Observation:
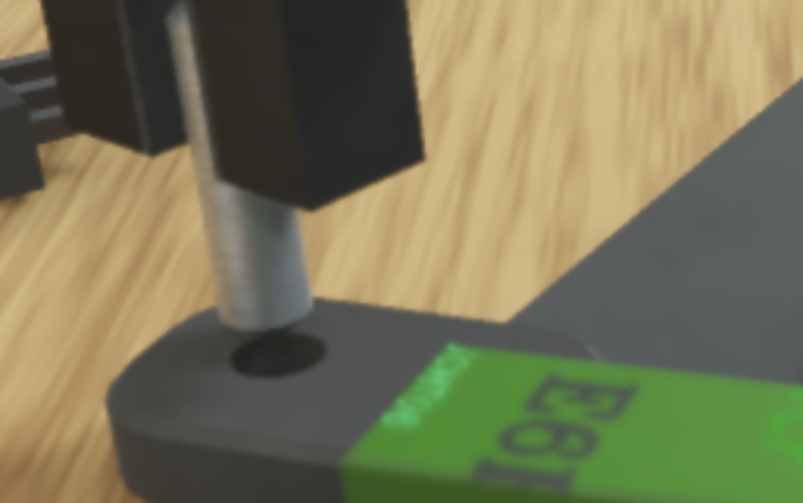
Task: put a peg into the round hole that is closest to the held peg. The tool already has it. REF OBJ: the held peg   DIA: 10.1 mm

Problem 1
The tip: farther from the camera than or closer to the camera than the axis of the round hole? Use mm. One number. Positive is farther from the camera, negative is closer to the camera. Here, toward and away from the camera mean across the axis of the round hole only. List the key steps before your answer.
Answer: Tip at (268, 322), round hole at (278, 355)
Gap along the axis ≈ 2.2 mm
Pushed straight in, it lands at (271, 340)
Its miss has a component of 15.6 px farther from the camera
Scale that way ≈ 4.08 px/mm
Offset = 15.6 / 4.08 = 3.8 mm
So: 3.8
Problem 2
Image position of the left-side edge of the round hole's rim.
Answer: (228, 362)
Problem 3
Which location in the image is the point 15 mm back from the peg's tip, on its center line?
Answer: (248, 198)
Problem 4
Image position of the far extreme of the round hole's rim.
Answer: (274, 334)
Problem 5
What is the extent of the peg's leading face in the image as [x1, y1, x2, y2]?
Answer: [237, 309, 298, 336]
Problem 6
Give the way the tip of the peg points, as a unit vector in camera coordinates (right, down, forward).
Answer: [0.02, 0.88, 0.48]
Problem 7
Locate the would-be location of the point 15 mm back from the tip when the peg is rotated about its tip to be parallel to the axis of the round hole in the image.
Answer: (248, 198)
